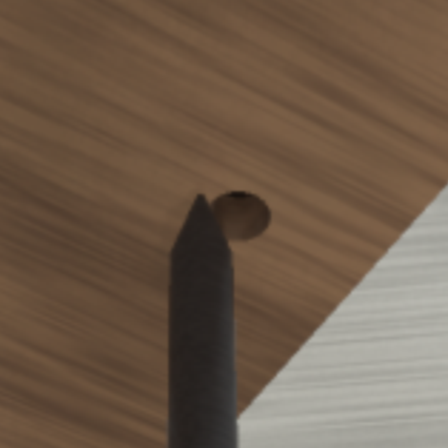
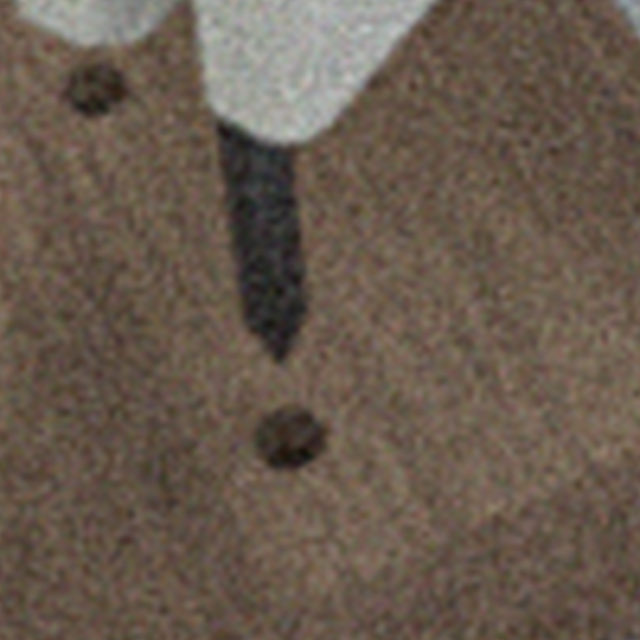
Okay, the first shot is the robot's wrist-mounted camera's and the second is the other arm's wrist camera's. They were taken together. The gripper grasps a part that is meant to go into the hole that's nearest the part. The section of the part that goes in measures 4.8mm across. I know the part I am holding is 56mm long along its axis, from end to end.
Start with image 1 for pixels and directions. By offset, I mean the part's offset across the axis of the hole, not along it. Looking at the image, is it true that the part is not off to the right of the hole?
Yes

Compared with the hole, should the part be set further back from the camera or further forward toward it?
Further back

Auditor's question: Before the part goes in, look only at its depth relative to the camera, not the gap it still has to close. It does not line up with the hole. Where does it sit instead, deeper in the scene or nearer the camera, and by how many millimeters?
Nearer the camera, 3.6 mm

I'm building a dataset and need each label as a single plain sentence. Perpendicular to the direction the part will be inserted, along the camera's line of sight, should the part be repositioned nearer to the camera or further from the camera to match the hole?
It should be repositioned further from the camera.

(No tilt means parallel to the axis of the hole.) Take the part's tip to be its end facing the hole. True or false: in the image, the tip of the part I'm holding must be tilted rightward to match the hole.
True

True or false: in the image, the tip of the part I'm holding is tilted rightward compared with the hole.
False
